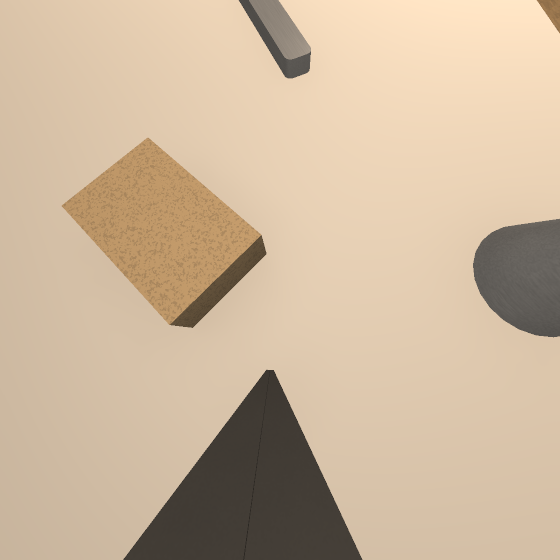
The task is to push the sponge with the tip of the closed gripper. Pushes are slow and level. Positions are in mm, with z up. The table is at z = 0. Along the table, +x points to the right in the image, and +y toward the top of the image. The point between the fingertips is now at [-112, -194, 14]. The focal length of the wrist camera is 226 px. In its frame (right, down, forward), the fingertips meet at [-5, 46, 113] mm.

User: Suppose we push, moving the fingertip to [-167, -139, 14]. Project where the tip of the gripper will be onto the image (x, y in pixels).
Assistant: [175, 269]

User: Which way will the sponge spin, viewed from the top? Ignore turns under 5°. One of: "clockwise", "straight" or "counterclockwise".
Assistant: clockwise

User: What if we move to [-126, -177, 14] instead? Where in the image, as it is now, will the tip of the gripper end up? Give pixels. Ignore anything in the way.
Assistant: [244, 336]
